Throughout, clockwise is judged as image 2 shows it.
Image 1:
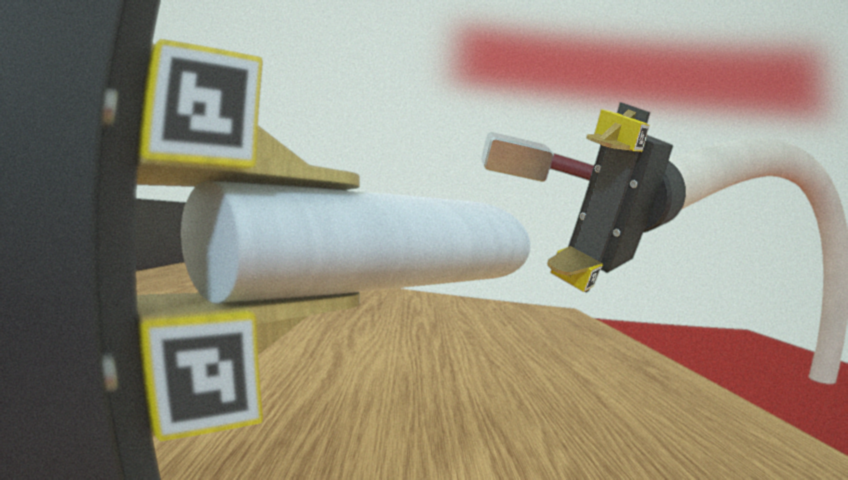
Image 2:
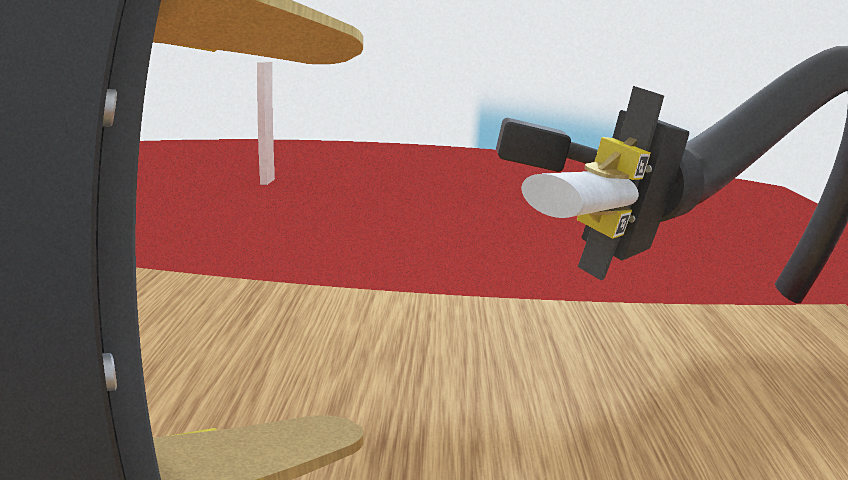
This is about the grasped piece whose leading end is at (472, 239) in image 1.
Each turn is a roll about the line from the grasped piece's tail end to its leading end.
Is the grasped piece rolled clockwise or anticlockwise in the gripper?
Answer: Anticlockwise

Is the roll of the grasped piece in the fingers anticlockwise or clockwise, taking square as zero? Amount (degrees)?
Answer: Anticlockwise, 7°
